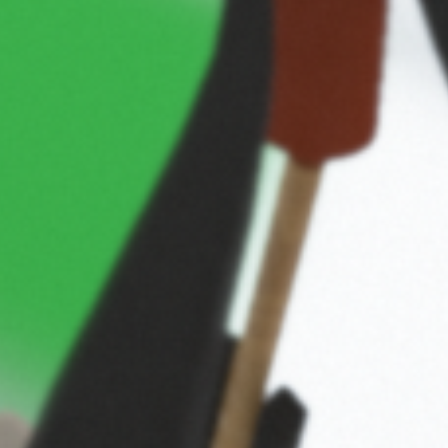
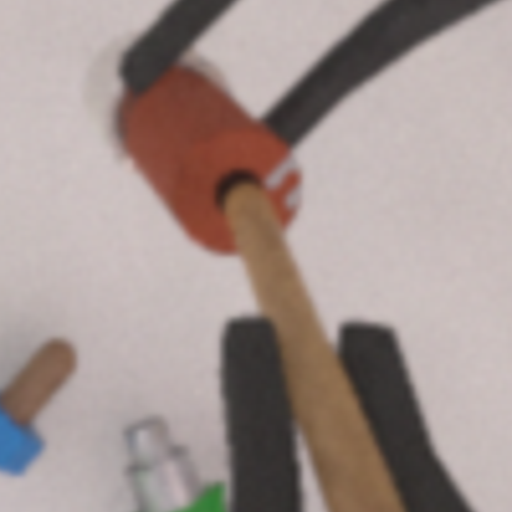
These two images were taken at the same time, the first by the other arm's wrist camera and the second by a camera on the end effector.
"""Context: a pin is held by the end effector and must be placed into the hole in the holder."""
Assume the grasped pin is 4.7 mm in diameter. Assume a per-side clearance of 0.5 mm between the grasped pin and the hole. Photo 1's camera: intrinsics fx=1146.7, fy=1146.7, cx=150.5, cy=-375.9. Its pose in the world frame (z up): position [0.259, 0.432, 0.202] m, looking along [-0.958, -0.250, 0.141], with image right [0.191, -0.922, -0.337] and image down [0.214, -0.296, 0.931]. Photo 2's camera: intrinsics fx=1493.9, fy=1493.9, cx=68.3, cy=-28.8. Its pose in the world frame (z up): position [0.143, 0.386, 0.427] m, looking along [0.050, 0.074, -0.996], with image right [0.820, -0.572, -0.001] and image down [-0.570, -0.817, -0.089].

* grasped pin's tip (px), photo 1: (307, 154)
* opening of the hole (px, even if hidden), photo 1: (313, 121)
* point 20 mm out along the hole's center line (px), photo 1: (302, 275)
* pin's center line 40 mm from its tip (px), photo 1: (242, 408)
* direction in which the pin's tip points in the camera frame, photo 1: [0.16, -0.93, -0.32]
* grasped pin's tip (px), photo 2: (247, 206)
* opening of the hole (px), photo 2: (239, 193)
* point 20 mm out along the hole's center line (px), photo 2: (300, 260)
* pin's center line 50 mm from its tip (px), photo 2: (334, 433)
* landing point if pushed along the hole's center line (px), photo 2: (235, 193)
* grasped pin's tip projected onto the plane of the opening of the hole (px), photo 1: (310, 119)
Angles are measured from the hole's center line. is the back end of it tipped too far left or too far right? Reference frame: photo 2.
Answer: left
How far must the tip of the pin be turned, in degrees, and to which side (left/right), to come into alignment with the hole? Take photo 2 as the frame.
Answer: 9.9 degrees, left
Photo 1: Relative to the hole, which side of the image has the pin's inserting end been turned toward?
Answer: Right
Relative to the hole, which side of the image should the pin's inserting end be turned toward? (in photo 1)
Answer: Left
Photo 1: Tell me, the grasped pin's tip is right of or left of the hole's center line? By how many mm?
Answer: left, 0.4 mm
